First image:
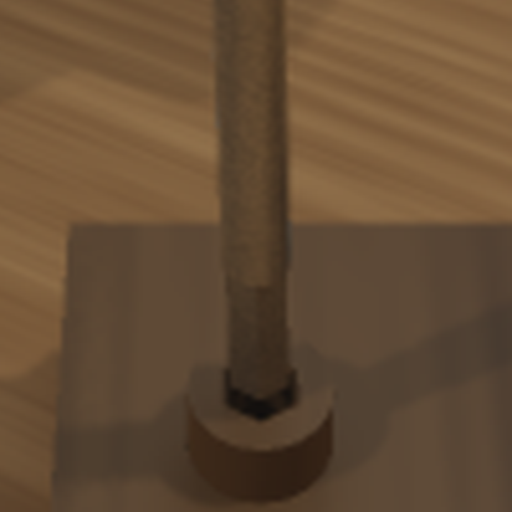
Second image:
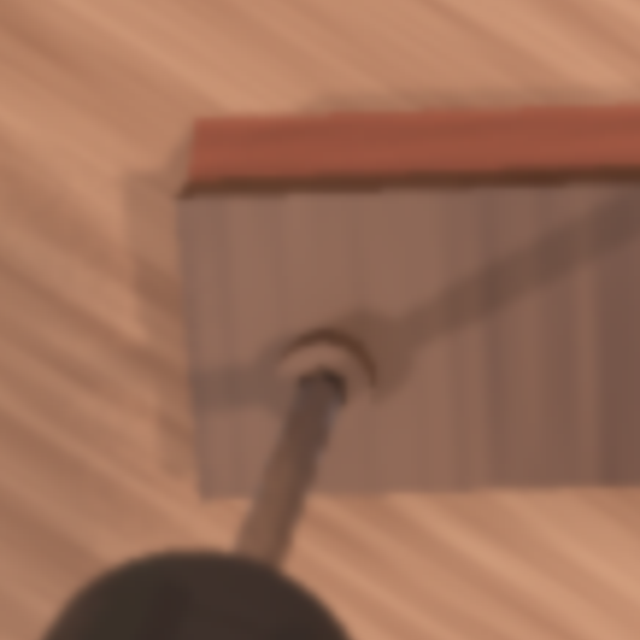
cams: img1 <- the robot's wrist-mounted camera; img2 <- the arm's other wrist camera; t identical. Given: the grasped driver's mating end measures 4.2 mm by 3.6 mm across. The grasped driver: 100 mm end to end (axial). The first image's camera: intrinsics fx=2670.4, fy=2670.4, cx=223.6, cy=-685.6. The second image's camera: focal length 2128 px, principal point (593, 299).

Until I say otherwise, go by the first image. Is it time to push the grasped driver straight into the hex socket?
Yes. It's lined up and straight, so push it straight in.

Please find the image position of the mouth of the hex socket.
(260, 387)

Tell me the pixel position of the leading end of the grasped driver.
(259, 374)

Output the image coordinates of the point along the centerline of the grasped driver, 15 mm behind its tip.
(254, 199)

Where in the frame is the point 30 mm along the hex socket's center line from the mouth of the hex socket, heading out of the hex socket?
(264, 21)

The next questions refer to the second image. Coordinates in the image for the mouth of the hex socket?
(322, 391)

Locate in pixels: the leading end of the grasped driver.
(319, 396)

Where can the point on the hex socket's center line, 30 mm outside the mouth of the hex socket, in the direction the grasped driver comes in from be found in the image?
(284, 512)

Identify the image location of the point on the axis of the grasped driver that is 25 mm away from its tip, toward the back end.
(281, 497)

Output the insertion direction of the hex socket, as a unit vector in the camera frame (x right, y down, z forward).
[-0.03, -0.27, 0.96]

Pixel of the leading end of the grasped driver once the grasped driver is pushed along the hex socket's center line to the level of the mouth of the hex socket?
(320, 392)

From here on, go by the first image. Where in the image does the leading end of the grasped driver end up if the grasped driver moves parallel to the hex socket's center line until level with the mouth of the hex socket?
(259, 388)
